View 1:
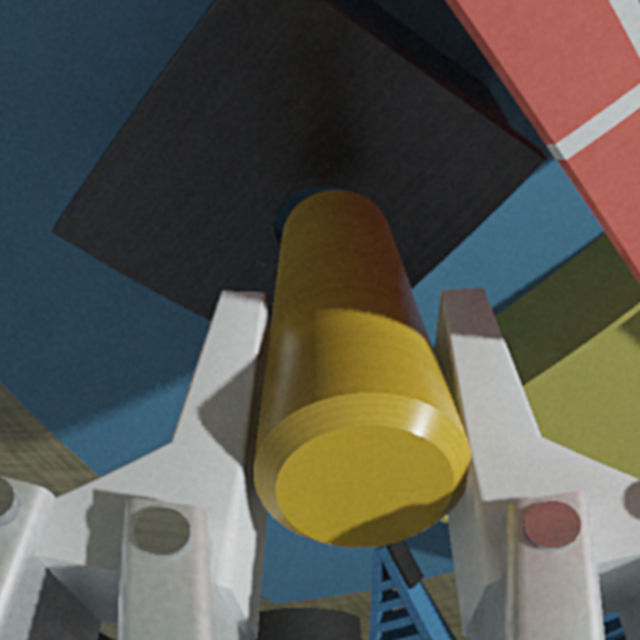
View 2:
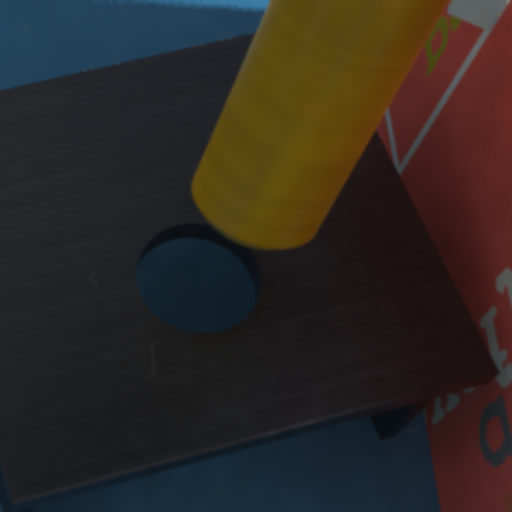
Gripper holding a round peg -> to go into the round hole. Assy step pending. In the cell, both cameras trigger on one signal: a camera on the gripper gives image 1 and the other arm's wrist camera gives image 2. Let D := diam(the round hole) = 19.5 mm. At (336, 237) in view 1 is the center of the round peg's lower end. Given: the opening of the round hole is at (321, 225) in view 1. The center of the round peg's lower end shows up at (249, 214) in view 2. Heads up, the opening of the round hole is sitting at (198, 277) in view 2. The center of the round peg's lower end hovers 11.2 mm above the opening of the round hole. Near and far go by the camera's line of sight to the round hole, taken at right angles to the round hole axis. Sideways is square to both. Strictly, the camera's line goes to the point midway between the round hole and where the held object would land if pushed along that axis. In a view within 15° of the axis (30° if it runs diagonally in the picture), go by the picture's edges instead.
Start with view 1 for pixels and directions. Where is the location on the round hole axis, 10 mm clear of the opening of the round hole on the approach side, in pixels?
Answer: (324, 258)

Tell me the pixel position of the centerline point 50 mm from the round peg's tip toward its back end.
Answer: (352, 385)

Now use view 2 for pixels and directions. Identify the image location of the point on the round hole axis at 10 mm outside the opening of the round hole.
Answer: (212, 241)

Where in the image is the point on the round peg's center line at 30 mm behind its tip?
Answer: (346, 20)

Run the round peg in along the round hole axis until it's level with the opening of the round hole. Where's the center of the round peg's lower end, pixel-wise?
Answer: (231, 256)

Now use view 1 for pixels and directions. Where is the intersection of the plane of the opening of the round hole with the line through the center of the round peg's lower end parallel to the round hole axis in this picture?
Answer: (332, 200)

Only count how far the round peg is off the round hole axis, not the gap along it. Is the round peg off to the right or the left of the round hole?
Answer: It's off to the right.

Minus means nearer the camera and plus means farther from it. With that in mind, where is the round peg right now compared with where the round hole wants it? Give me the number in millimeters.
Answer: -6.0 mm

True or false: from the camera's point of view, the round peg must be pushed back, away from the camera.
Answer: True

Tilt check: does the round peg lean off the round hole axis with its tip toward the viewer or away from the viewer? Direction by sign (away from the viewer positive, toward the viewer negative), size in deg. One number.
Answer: +20

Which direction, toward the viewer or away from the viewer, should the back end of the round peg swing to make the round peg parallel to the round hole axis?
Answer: Away
